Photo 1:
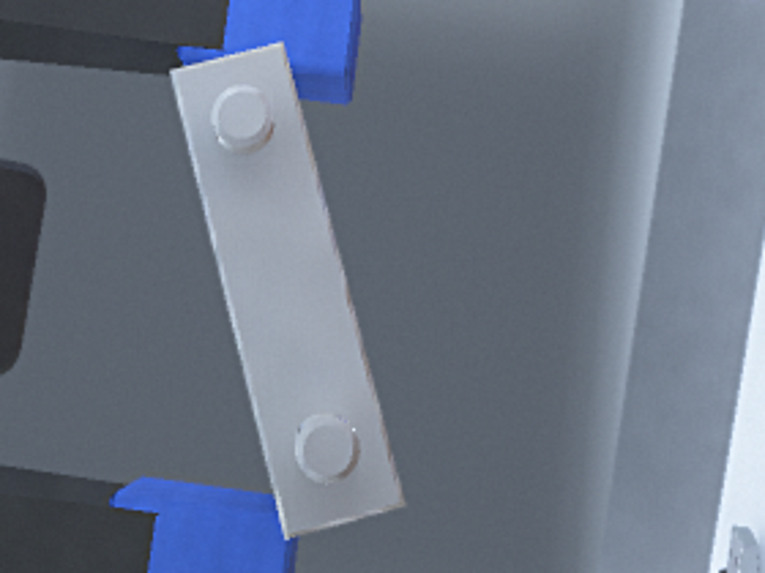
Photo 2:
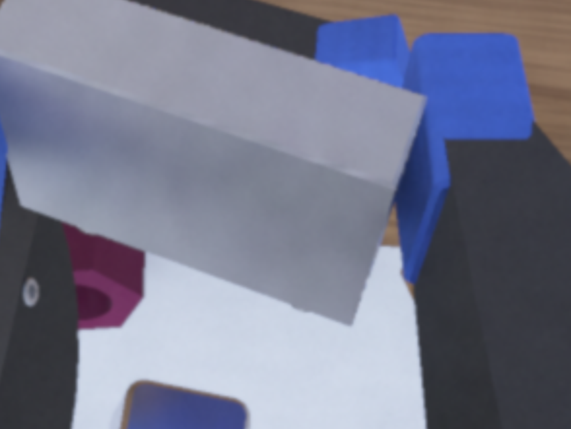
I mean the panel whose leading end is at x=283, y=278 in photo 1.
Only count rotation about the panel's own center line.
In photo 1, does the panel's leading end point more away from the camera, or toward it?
Toward
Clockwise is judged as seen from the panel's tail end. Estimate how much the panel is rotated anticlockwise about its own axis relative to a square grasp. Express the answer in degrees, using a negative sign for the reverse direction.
-22.0
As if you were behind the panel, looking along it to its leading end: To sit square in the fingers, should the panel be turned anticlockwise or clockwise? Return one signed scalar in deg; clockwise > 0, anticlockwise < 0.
-22.0
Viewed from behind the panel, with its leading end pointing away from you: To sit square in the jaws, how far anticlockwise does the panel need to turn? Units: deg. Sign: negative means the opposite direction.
22.0
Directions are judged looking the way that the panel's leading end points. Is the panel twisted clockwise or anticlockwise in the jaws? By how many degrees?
Clockwise, 22.0°
